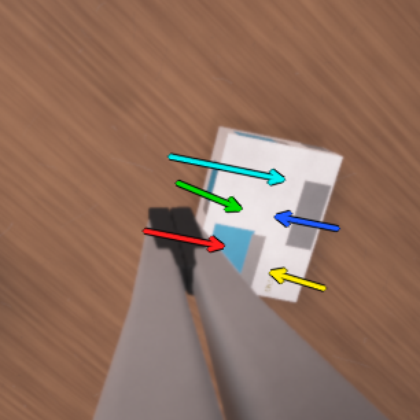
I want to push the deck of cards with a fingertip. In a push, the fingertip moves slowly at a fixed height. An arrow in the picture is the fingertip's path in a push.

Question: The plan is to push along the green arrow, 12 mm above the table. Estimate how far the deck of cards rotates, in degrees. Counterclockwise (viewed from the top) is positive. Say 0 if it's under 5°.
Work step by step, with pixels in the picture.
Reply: The push goes from (178, 183) to (238, 208).
In the picture, it goes mostly right.
The center of mass is at (257, 213).
The push's line passes through the center of mass.
Pushing right, through the center of mass, slides it with almost no turn.
Answer: 0
